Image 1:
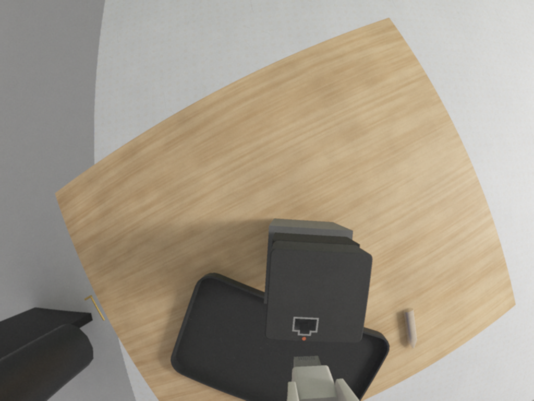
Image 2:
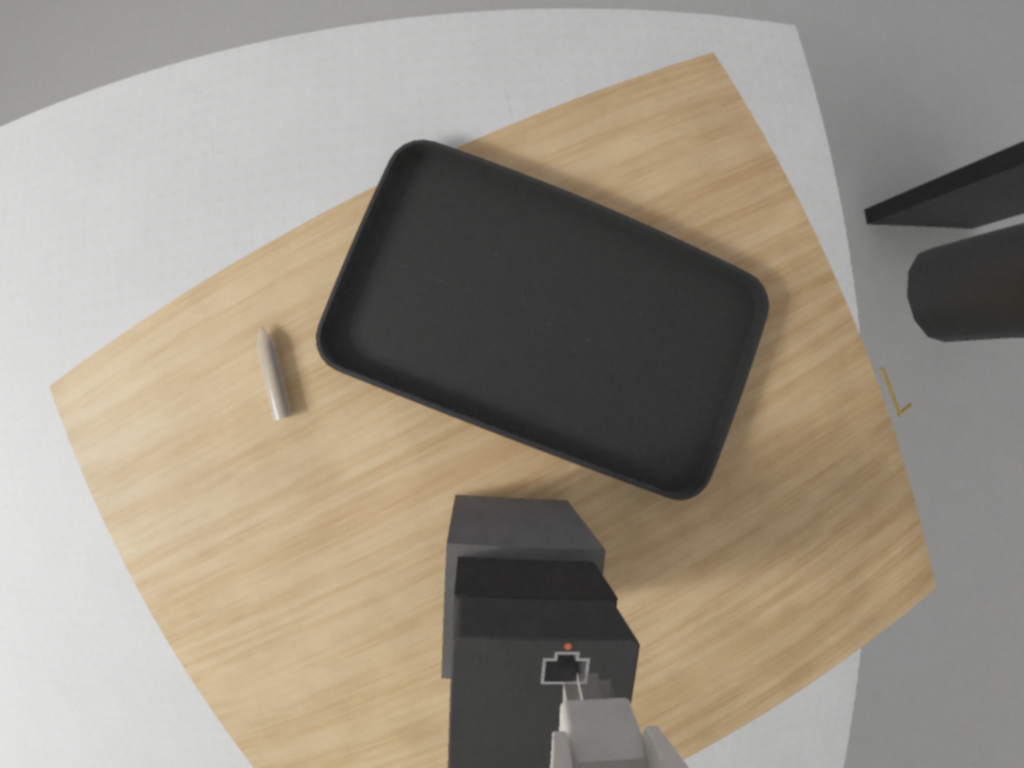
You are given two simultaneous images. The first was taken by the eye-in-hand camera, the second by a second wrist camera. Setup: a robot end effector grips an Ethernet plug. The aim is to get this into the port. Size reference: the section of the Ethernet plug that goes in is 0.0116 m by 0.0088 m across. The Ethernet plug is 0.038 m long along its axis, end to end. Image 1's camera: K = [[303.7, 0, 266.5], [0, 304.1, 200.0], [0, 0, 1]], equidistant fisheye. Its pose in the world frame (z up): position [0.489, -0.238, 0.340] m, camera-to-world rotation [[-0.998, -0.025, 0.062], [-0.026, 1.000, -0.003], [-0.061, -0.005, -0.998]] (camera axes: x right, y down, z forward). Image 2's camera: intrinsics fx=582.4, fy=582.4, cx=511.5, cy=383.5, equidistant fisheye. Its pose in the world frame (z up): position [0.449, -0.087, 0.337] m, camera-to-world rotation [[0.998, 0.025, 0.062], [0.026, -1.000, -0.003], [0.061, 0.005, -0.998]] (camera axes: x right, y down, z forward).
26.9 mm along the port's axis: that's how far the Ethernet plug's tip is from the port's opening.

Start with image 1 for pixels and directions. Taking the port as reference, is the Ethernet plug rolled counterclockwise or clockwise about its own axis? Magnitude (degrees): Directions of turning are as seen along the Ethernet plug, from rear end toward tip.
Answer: 4° counterclockwise
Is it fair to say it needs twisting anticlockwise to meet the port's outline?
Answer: No
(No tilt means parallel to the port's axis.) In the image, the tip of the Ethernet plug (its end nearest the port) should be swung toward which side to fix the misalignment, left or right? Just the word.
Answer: right
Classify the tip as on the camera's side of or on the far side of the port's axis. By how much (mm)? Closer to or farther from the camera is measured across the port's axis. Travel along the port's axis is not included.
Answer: 8.3 mm to the far side
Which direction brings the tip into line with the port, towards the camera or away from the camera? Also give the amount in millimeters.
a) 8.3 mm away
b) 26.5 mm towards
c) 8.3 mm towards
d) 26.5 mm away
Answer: c
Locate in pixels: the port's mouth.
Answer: (305, 324)
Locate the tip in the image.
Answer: (305, 361)
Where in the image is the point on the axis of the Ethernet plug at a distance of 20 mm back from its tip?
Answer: (311, 384)
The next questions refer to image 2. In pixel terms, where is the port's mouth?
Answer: (565, 671)
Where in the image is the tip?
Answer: (586, 691)
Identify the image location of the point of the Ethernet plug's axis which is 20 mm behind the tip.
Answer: (596, 734)
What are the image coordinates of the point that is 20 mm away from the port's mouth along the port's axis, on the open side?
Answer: (576, 705)
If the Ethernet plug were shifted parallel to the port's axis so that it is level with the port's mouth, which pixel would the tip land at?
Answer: (569, 646)
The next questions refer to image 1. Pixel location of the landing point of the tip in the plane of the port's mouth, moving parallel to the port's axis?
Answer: (303, 338)
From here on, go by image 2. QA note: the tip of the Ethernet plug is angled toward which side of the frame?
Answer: Right
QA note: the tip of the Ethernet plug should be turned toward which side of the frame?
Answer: Left
